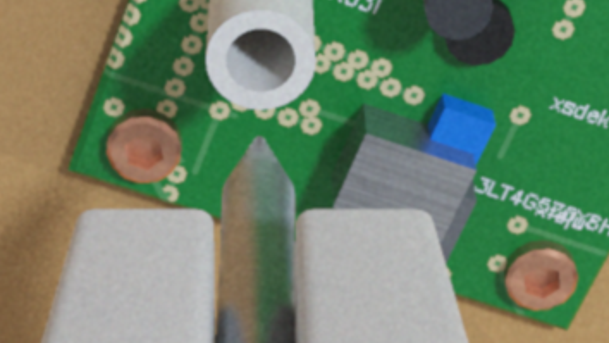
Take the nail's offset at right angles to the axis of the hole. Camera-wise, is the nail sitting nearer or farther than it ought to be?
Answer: farther
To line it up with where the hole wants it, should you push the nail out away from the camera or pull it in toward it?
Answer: Pull in
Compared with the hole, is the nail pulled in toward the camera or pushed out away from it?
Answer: Pushed out
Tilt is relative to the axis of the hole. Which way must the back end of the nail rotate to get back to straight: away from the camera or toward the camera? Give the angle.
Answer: Toward the camera, 2°
